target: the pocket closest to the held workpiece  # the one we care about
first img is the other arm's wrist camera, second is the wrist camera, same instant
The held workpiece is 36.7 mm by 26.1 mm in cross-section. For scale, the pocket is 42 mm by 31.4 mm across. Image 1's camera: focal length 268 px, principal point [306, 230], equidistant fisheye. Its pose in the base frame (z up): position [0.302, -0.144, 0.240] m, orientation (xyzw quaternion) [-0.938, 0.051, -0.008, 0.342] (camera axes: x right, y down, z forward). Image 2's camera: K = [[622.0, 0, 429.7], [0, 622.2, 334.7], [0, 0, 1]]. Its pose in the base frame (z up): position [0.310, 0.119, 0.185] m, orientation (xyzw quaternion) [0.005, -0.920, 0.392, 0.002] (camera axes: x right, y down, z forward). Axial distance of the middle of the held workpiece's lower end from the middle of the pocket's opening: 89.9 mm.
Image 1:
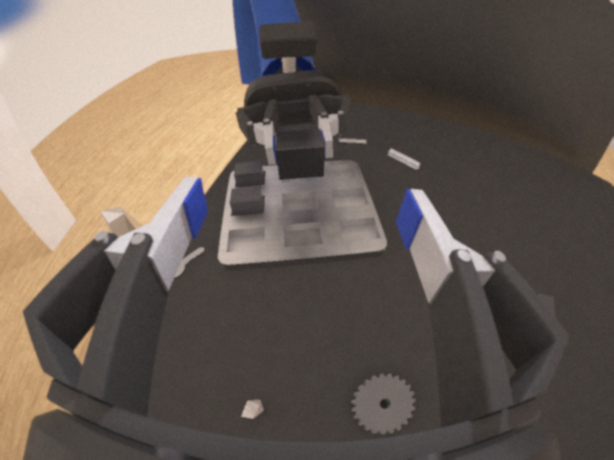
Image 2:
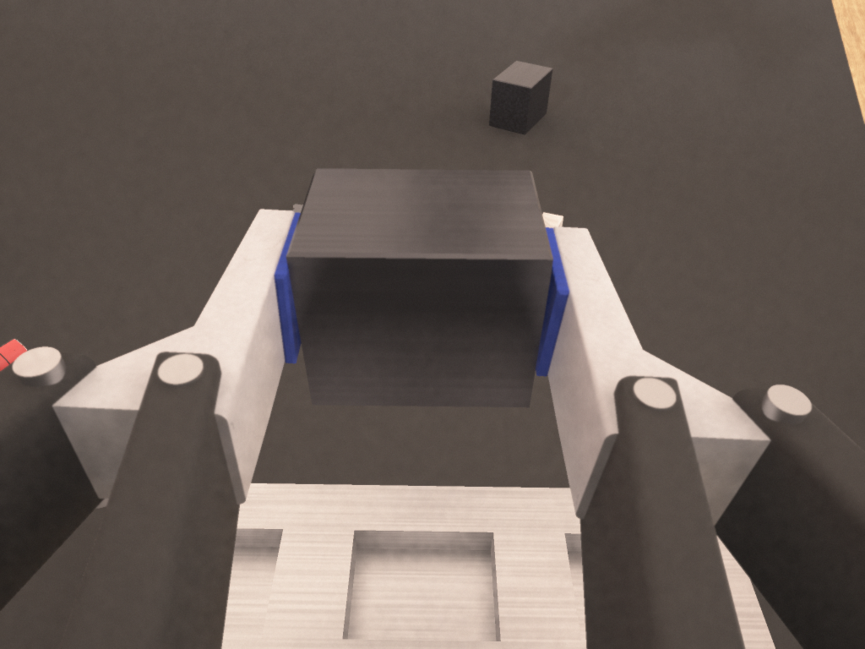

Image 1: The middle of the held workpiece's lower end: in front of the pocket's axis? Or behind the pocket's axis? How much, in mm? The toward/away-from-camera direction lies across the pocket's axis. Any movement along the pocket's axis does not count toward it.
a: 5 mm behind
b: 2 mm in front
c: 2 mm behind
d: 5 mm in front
b
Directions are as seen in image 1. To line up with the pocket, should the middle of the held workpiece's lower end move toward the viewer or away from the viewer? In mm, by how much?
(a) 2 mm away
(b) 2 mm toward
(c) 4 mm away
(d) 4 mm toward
a
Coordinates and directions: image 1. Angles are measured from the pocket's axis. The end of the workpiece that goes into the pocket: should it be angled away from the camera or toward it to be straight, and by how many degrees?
Toward the camera, 3°
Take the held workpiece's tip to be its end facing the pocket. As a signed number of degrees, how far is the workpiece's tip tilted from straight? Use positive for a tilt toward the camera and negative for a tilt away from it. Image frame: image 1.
-3°
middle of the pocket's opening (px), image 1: [303, 234]
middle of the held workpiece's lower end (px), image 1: [300, 168]
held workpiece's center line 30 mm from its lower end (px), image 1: [299, 139]
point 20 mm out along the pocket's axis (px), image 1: [302, 222]
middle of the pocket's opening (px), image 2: [422, 582]
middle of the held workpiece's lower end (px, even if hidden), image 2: [422, 355]
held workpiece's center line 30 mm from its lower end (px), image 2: [421, 212]
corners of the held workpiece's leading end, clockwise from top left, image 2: [334, 311], [512, 313], [525, 407], [315, 404]
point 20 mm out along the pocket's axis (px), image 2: [422, 547]
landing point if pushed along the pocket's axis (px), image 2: [422, 576]
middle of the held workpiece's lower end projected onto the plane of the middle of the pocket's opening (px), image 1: [303, 235]
